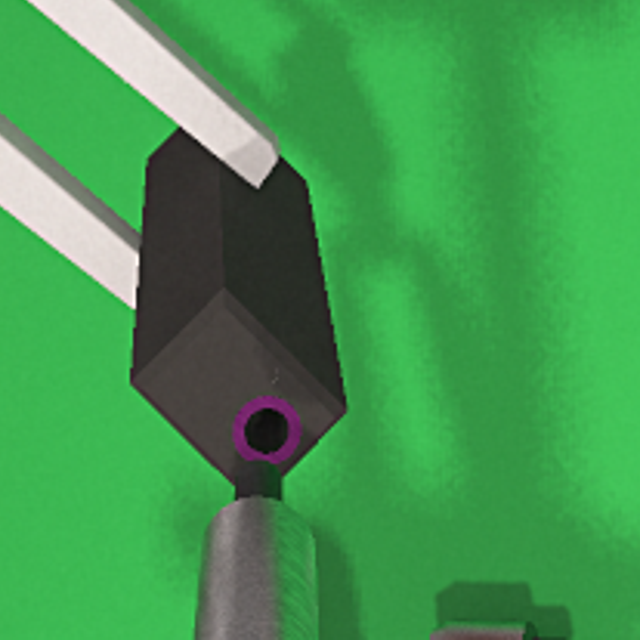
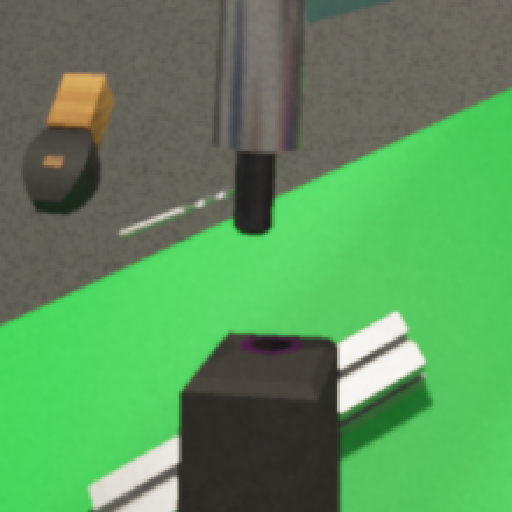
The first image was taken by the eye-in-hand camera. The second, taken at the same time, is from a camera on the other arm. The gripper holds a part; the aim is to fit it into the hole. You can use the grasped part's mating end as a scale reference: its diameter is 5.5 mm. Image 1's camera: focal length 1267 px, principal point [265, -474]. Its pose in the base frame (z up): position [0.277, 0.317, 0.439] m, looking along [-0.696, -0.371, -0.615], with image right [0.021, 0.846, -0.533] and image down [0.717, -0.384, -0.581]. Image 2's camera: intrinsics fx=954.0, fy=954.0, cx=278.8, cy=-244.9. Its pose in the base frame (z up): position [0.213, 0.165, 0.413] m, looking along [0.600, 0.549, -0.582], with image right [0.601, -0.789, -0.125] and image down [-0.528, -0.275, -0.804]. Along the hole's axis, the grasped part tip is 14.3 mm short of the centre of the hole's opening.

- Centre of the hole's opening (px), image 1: [266, 430]
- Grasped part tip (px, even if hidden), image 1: [258, 478]
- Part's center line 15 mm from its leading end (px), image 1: [257, 586]
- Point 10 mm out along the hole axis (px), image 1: [271, 490]
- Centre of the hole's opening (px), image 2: [271, 345]
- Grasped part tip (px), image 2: [252, 232]
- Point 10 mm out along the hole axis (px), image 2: [272, 262]
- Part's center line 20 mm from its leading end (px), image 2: [259, 76]
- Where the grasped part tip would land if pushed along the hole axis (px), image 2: [251, 354]
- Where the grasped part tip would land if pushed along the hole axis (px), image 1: [253, 394]
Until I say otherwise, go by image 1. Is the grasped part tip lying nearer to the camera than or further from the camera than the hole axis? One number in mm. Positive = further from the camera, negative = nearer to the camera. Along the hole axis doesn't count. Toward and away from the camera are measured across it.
-4.7
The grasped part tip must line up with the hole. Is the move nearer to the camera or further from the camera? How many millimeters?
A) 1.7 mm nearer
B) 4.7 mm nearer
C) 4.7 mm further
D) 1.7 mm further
C
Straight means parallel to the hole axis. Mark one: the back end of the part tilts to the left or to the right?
left
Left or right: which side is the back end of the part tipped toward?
Left
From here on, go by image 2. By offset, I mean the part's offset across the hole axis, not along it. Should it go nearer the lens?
No
